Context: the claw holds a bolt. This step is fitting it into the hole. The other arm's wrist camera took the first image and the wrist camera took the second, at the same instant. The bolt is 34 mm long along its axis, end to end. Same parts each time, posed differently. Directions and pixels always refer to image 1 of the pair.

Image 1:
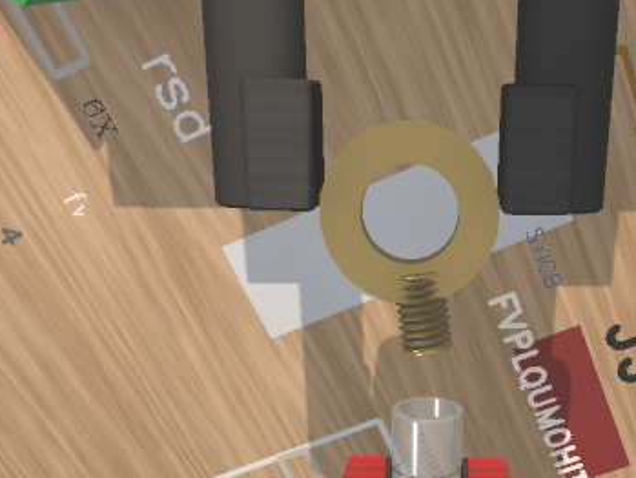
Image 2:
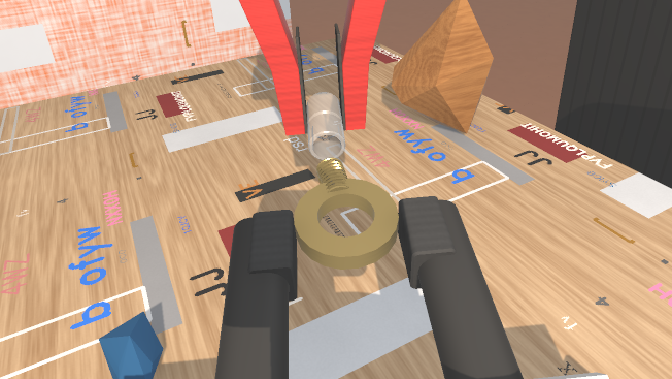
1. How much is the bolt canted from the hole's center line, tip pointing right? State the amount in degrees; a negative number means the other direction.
8
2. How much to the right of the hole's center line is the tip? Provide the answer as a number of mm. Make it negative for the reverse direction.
0
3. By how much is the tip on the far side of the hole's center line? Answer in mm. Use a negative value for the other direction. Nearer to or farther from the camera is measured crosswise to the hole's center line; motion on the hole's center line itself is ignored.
0
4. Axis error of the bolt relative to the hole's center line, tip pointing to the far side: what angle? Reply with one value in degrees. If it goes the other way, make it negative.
-1
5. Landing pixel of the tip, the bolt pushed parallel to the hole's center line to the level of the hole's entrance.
[427, 407]
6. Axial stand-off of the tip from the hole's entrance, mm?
10 mm

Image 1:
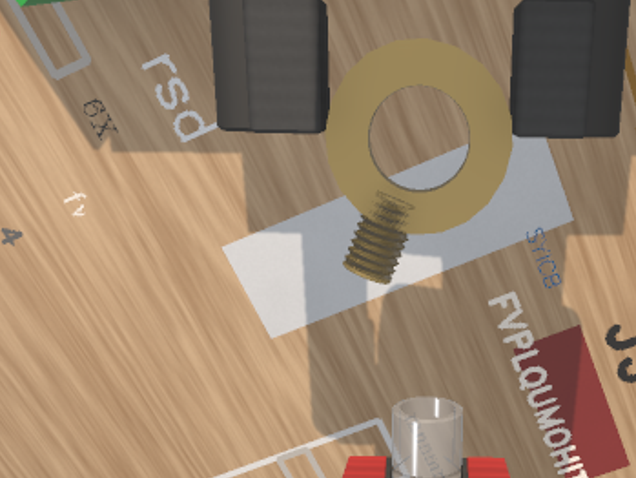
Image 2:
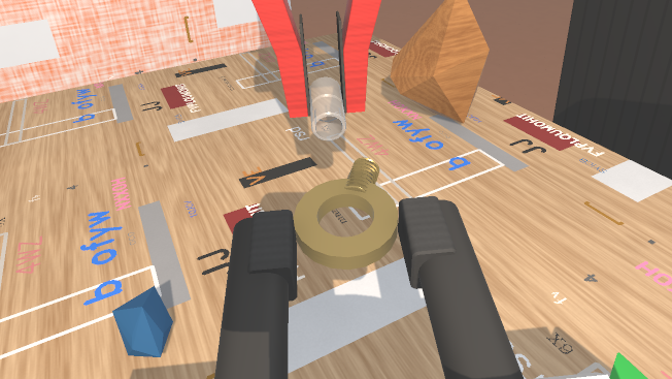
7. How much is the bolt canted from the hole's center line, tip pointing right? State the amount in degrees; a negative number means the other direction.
-22
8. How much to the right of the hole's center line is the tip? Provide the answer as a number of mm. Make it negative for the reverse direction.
-9
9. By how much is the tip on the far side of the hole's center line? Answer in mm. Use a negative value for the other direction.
0
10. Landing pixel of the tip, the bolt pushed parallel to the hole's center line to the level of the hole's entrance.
[367, 407]
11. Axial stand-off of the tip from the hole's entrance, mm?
21 mm

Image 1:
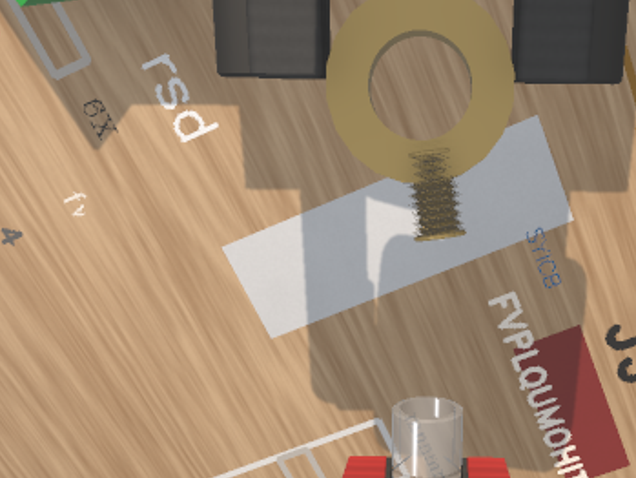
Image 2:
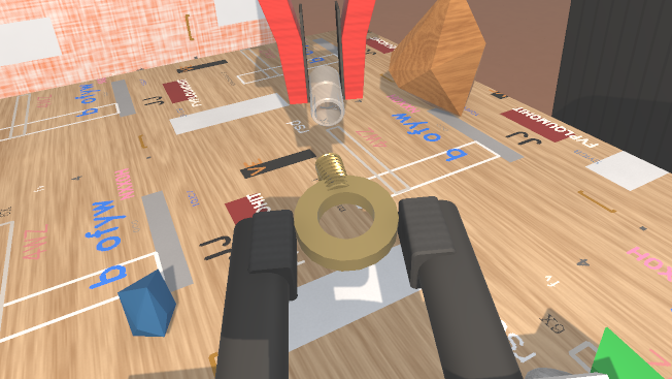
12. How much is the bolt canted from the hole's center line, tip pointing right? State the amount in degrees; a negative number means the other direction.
9
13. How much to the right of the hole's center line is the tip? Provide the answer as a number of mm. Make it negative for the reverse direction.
2
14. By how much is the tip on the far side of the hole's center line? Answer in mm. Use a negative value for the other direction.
-2
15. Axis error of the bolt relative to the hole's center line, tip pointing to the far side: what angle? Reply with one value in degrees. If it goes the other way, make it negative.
-7
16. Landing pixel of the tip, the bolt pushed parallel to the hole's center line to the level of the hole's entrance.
[437, 411]
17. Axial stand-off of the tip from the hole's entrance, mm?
27 mm

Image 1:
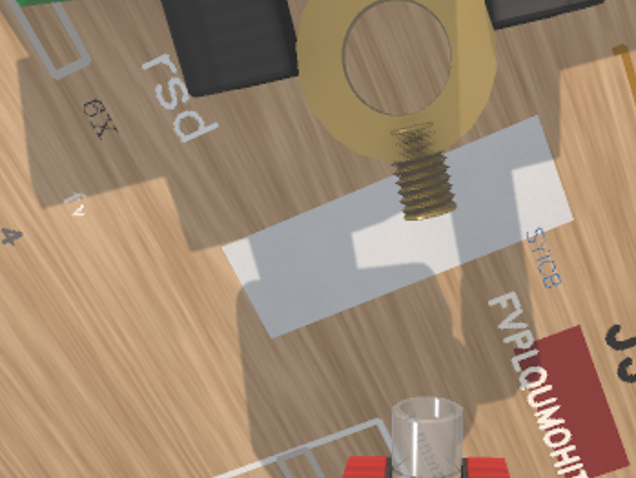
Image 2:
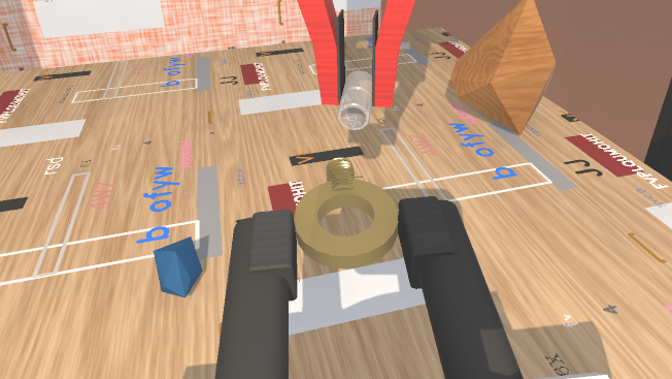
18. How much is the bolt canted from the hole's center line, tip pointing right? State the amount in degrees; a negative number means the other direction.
13
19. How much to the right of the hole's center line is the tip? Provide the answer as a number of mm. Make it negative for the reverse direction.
0
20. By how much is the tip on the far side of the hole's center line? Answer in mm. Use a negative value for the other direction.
-5
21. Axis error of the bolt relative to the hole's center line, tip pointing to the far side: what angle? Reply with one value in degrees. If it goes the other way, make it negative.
0
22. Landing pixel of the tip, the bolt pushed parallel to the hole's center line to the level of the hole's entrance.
[427, 417]
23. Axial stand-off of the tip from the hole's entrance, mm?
31 mm

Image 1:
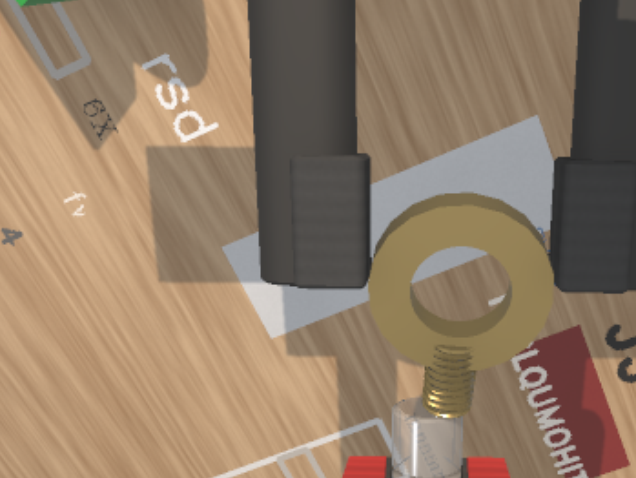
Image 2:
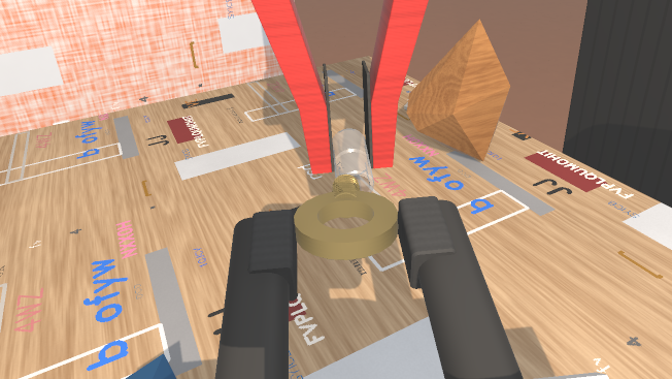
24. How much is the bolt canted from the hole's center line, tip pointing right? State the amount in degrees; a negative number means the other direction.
-4
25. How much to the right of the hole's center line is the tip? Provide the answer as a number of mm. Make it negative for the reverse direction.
3
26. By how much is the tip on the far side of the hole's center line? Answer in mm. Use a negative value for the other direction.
-2
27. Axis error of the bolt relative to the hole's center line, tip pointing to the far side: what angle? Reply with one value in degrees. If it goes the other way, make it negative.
15
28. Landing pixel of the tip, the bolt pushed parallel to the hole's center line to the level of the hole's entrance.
[446, 411]
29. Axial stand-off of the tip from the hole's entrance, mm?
1 mm
